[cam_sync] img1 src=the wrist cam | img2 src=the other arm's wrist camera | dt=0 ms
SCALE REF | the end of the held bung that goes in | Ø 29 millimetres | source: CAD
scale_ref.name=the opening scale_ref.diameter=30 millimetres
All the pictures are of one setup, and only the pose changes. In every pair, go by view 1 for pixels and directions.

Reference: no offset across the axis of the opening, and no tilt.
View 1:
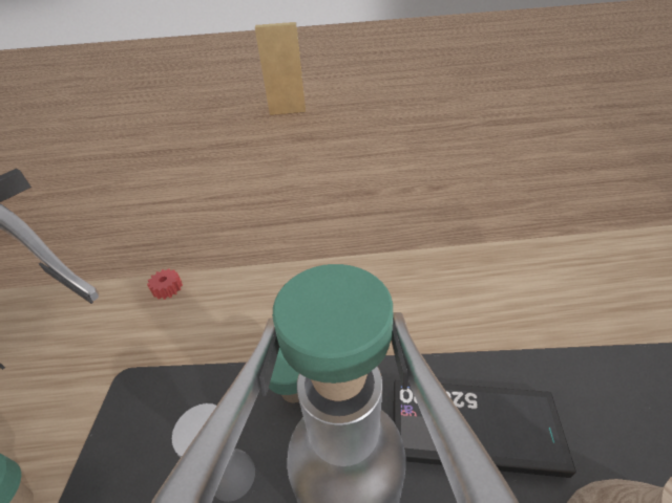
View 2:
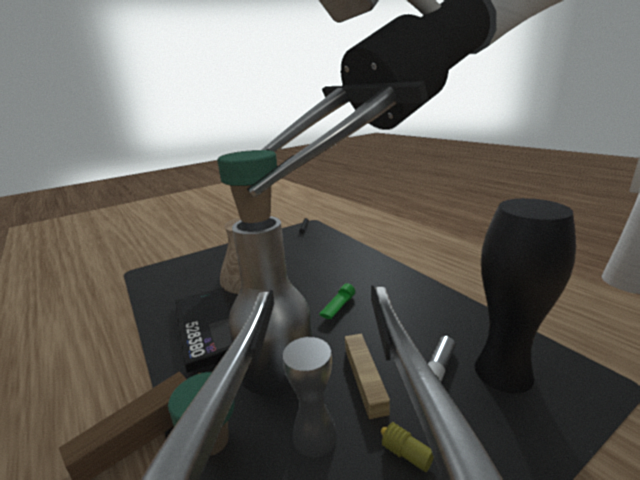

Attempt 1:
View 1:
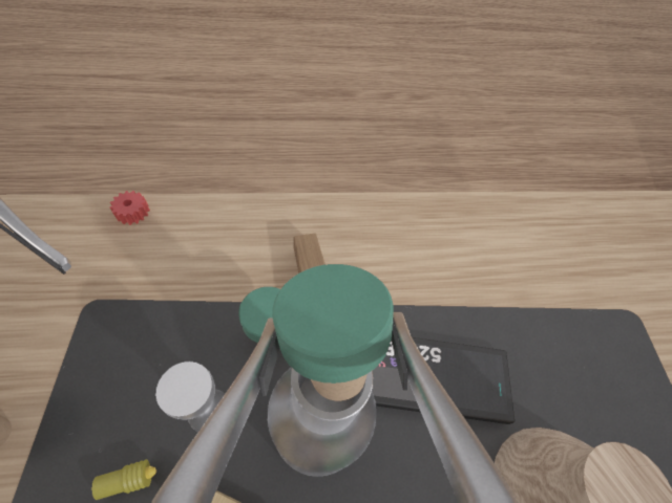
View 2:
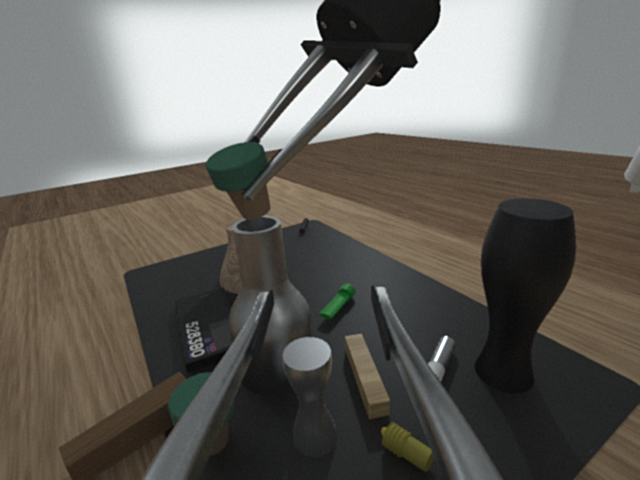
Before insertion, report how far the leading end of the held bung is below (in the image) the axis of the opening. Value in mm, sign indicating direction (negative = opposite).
2.0
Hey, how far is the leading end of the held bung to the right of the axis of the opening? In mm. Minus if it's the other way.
2.1
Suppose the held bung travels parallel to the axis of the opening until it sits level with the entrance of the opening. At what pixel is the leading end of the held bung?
(336, 381)
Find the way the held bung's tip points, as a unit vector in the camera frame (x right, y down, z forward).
[0.05, 0.73, 0.69]
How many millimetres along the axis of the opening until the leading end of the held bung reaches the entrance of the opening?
9.6 mm

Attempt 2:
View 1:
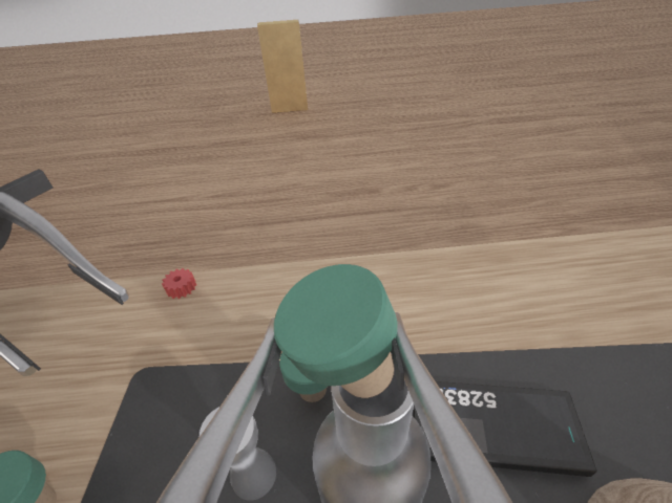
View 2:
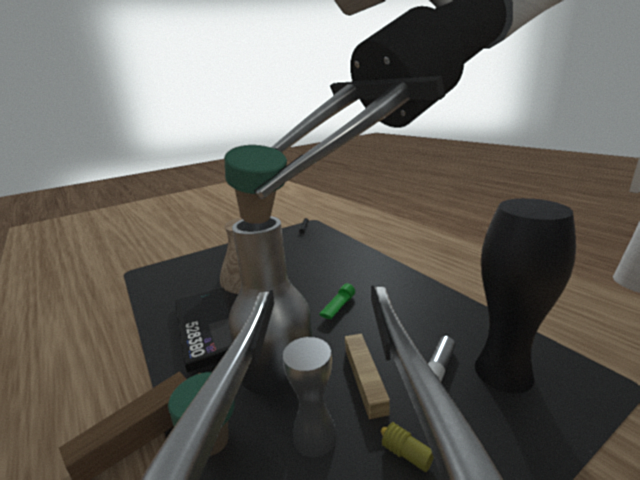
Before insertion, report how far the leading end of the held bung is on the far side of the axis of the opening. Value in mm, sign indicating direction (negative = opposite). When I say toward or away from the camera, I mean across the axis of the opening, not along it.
0.5
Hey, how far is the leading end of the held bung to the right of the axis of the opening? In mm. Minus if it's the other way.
-2.6
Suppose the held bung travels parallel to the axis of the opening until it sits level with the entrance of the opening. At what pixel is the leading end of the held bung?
(367, 381)
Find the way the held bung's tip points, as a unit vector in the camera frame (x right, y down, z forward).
[0.35, 0.66, 0.67]
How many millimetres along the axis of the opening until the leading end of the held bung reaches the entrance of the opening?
8.3 mm
